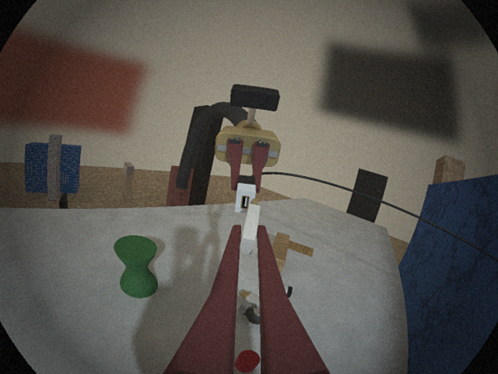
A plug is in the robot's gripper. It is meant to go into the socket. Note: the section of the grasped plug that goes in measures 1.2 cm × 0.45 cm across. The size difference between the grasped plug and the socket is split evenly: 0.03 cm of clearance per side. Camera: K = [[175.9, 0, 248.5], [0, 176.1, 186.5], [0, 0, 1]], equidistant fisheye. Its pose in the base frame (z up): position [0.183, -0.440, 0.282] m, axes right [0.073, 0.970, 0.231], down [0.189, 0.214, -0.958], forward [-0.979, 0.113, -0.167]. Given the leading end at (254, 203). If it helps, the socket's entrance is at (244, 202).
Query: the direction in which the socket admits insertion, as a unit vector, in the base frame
[-0.94, 0.00, 0.33]

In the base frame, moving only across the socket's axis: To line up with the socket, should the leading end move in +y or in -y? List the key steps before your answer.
Move right ≈ -8.7 mm, along [0.08, 0.97, 0.23]
Move away from the camera ≈ -1.1 mm, along [-0.32, 0.24, -0.92]
y: -8.7 × 0.97 + -1.1 × 0.24 = -8.7 mm
Answer: -y

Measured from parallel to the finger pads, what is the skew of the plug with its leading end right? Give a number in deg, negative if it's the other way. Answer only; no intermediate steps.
7

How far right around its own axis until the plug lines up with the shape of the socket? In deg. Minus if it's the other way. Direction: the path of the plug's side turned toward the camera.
-2

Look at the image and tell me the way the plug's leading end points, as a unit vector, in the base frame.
[-0.93, 0.12, 0.36]

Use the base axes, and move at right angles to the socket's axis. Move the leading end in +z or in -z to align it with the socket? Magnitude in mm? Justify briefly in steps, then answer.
Move right ≈ -8.7 mm, along [0.08, 0.97, 0.23]
Move away from the camera ≈ -1.1 mm, along [-0.32, 0.24, -0.92]
z: -8.7 × 0.23 + -1.1 × -0.92 = -1.0 mm
Answer: 1.0 mm -z

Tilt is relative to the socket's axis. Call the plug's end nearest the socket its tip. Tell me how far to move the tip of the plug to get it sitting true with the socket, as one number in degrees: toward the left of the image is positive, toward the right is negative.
7°

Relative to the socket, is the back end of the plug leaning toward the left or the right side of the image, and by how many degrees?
Toward the left side, 7 degrees

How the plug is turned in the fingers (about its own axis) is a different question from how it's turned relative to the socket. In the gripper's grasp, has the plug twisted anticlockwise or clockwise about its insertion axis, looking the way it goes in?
Clockwise

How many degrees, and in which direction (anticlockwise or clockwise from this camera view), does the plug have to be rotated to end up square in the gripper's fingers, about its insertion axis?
9°, anticlockwise

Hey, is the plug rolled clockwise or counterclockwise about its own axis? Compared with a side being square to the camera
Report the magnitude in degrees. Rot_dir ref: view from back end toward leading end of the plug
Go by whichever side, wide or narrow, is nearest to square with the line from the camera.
2 deg clockwise

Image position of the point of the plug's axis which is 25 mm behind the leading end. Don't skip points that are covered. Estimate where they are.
(251, 222)

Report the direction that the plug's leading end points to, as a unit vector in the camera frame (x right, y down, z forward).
[0.13, -0.49, 0.86]

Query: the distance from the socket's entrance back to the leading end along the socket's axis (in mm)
0.5

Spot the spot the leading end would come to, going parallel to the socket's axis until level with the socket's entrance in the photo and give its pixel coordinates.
(254, 203)
